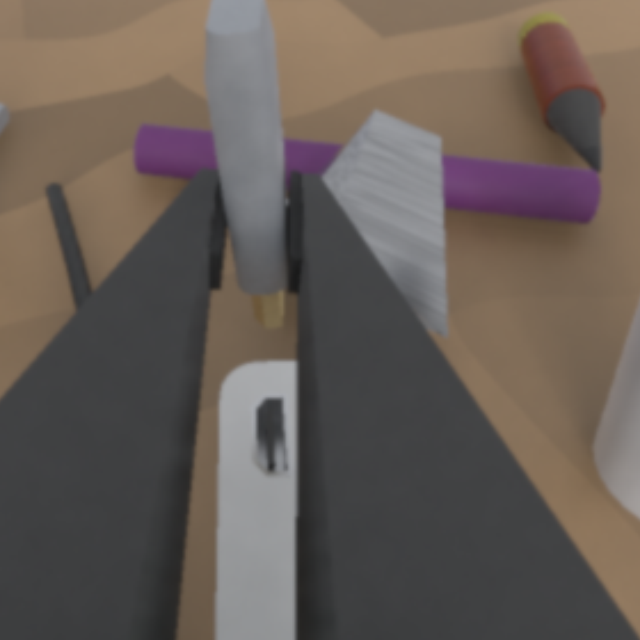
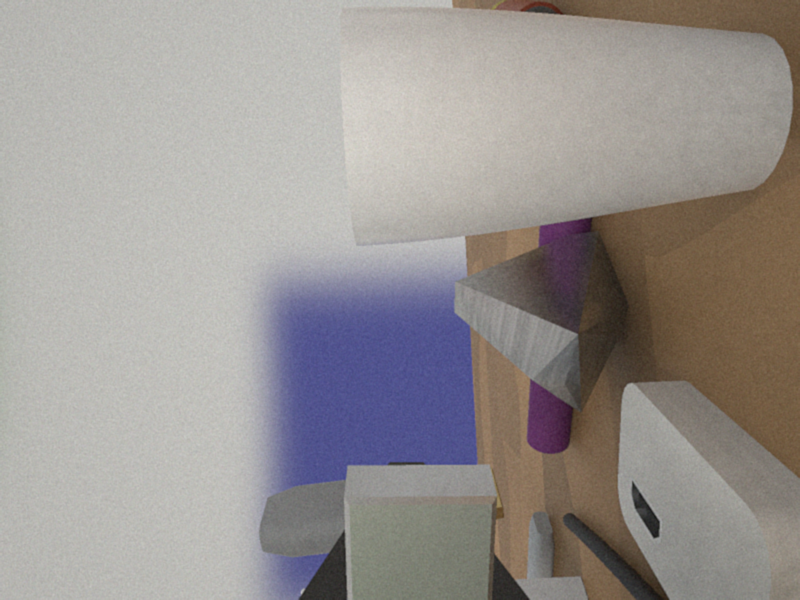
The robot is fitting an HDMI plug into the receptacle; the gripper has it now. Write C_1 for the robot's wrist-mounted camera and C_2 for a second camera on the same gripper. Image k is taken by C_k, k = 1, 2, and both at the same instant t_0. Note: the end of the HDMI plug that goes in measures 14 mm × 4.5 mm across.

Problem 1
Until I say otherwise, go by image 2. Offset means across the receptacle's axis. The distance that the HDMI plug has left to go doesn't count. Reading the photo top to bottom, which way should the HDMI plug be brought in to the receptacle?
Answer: Toward the bottom

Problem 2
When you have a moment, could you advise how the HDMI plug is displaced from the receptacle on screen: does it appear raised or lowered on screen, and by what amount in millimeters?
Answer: Raised, 4.4 mm

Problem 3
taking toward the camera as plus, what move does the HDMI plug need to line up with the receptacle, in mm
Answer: +7.1 mm

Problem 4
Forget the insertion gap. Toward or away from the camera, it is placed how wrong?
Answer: Too far away from the camera

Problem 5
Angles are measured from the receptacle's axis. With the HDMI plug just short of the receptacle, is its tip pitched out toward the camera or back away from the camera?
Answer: Out toward the camera

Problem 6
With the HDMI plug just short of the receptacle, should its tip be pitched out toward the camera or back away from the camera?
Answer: Back away from the camera

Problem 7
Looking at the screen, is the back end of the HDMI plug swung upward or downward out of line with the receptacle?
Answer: downward
